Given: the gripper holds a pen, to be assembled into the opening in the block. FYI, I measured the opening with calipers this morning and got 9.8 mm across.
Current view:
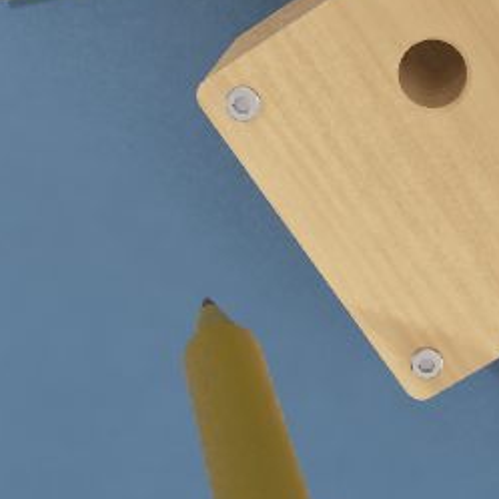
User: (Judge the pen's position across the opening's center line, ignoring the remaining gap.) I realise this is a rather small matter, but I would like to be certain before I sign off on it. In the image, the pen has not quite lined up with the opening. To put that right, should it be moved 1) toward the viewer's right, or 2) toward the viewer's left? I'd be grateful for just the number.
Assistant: 1

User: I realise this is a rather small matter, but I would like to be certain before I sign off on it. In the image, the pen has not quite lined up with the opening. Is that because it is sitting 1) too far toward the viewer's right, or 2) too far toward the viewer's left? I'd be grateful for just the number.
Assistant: 2

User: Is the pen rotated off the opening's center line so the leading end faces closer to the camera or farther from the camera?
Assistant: Closer

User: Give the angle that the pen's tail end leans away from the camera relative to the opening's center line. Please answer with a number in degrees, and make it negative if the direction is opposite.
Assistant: 2

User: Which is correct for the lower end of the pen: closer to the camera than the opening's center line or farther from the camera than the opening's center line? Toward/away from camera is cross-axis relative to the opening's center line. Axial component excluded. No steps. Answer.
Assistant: Farther

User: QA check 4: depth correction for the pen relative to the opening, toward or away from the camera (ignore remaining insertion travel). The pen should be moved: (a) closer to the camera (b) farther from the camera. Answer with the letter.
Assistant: a

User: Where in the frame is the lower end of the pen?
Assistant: (206, 300)

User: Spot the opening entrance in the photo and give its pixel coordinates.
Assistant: (432, 74)

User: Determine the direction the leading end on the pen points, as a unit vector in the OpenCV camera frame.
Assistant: [-0.29, -0.48, 0.83]

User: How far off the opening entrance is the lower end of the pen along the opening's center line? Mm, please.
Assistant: Can't tell exactly when looking along the axis: about 24 to 44 mm. A look from the side would help.

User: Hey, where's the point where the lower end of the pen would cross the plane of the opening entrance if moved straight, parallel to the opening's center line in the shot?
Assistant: (241, 225)
